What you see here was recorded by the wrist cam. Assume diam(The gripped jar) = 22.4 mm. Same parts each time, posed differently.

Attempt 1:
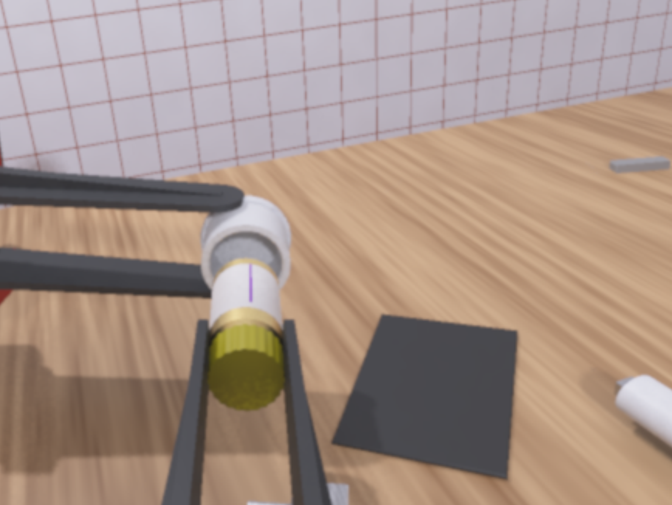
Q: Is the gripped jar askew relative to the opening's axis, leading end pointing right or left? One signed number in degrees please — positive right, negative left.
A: 0.0

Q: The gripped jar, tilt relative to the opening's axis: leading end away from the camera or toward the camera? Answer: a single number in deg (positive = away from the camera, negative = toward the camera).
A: 0.0

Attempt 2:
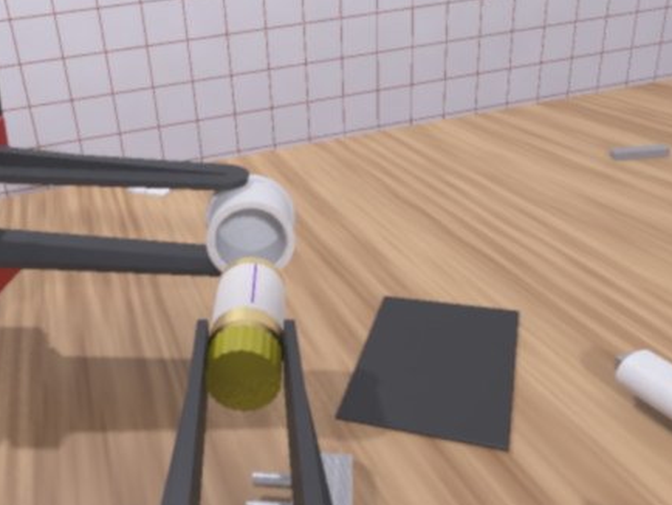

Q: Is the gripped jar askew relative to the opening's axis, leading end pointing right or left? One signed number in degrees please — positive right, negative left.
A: 3.5

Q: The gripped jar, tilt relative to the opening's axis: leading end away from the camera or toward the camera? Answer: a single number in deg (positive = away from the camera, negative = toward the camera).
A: -0.8
